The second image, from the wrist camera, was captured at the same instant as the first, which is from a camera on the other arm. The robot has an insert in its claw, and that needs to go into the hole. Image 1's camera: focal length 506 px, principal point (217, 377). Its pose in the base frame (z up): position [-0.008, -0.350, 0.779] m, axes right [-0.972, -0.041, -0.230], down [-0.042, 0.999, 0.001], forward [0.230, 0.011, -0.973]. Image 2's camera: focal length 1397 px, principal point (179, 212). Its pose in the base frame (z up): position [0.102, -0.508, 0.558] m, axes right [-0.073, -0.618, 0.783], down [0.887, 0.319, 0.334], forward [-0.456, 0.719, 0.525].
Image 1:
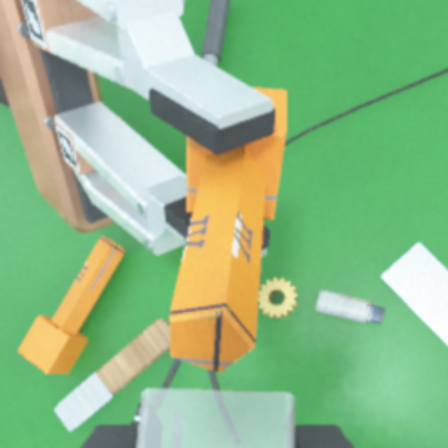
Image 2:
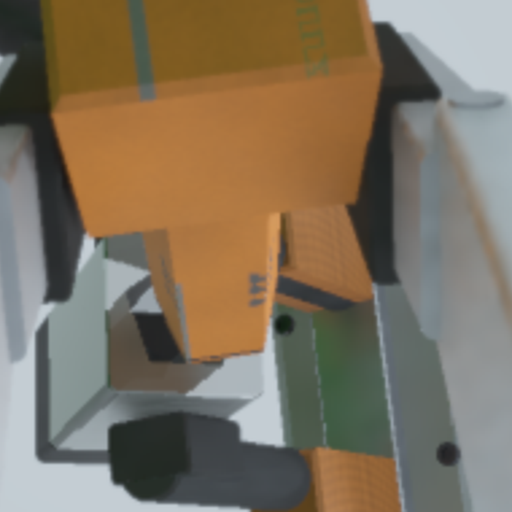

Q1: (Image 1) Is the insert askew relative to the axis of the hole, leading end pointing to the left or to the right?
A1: left
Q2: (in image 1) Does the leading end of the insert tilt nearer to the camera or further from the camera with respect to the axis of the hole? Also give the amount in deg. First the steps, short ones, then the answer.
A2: Leading end at (207, 344)
50 mm back along its center line: (227, 211)
If it were straight, that would be at (220, 154)
The difference has a component of 46.3 px further from the camera
At about 2.76 px/mm, that's 46.3 / 2.76 = 16.8 mm
Its back end leans asin(16.8 / 50) = 20° that way, so its leading end points nearer to the camera
Answer: nearer, 20 degrees
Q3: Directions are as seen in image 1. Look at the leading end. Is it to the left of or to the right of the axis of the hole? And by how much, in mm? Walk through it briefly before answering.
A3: Leading end at (207, 344), hole at (221, 410)
Gap along the axis ≈ 14.0 mm
Pushed straight in, it lands at (203, 409)
Its miss has a component of 18.7 px to the left
Scale that way ≈ 5.06 px/mm
Offset = 18.7 / 5.06 = 3.7 mm
Answer: left, 3.7 mm
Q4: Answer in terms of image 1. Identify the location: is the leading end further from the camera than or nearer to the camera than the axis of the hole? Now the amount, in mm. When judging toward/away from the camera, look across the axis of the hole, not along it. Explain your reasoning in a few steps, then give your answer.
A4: Image 1: leading end at (207, 344), hole at (221, 410)
Image 2: leading end at (218, 309), hole at (184, 313)
Let g be the gap along the axis, d the offset away from image 1's camera, and s the offset to the right in image 1
s ≈ -3.7 mm
In image 1 it looks 13.6 mm out along the axis: 0.96 g - 0.29 d - 0.01 s = 13.6
In image 2 it looks 3.2 mm across the axis (down is positive): -0.63 d - 0.77 s = 3.2
Solving: g = 14.0 mm, d = -0.6 mm
Answer: nearer, 0.6 mm
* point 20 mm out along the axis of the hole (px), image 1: (226, 320)
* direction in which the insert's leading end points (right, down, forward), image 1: [-0.09, 0.76, -0.64]
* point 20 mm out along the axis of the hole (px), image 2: (225, 273)
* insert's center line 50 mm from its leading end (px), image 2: (209, 175)
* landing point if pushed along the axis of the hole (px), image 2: (190, 335)
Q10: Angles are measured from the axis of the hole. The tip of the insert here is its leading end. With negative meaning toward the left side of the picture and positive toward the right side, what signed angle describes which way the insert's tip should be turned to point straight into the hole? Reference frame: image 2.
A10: -20°
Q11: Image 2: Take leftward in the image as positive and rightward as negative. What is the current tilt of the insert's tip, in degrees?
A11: -20°
